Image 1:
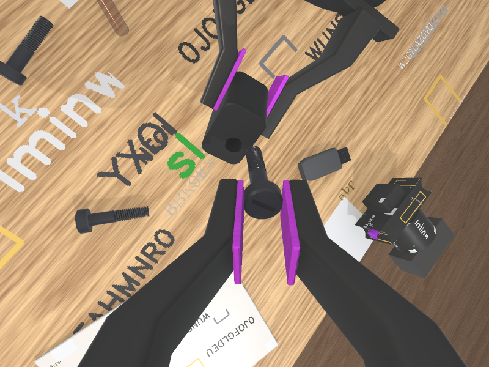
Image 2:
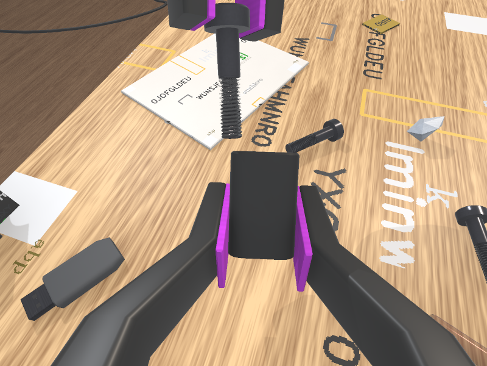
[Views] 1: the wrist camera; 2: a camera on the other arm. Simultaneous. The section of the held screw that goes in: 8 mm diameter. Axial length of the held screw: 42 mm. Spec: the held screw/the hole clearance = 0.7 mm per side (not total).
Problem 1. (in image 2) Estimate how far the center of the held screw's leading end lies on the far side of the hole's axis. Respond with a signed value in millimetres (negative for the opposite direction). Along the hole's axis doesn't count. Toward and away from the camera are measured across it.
-5.0

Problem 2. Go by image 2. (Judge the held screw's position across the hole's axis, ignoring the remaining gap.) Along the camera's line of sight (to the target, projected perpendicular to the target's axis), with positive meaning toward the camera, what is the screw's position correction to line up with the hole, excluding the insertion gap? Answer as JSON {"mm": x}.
{"mm": -5.0}

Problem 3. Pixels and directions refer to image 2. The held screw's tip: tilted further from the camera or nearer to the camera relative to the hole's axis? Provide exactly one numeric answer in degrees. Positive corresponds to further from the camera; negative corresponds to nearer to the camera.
13

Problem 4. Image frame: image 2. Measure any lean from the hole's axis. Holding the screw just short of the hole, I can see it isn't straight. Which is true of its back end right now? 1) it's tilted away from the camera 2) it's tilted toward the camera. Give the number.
2

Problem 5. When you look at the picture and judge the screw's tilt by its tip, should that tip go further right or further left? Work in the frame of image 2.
The tip should go further left.

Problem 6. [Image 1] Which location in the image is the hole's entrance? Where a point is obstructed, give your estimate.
(233, 145)

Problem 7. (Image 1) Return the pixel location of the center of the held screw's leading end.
(253, 152)

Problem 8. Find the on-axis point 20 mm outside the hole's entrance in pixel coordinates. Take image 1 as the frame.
(228, 171)

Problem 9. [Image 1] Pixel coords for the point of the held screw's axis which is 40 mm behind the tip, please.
(263, 203)

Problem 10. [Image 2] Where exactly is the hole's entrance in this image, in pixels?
(255, 151)

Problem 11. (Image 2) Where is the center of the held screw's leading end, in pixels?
(231, 137)

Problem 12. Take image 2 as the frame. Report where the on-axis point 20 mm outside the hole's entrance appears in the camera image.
(257, 99)

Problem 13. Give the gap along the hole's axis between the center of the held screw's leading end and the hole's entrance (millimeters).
5.0 mm

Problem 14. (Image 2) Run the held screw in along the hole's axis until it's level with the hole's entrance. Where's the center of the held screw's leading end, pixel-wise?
(231, 150)

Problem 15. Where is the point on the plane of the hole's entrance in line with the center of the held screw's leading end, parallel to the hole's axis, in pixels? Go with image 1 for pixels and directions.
(254, 146)
